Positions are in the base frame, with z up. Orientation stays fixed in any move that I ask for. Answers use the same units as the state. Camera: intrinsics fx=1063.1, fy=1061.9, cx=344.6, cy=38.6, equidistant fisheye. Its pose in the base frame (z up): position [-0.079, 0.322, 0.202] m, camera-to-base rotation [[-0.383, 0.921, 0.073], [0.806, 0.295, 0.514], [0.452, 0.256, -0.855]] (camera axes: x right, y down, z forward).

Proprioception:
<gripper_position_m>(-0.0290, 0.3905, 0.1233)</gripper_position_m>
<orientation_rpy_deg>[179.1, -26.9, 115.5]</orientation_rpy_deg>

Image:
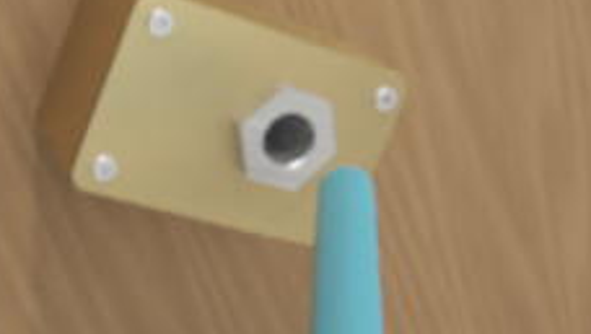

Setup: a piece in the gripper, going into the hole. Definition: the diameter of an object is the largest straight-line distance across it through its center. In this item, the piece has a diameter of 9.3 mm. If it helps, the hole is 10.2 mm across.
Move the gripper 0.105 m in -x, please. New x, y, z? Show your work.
Now at (-0.0290, 0.3905, 0.1233)
Move by (-0.1050, 0.0000, 0.0000)
x: -0.0290 - 0.1050 = -0.1340
y: 0.3905 + 0.0000 = 0.3905
z: 0.1233 + 0.0000 = 0.1233
Answer: (-0.1340, 0.3905, 0.1233)
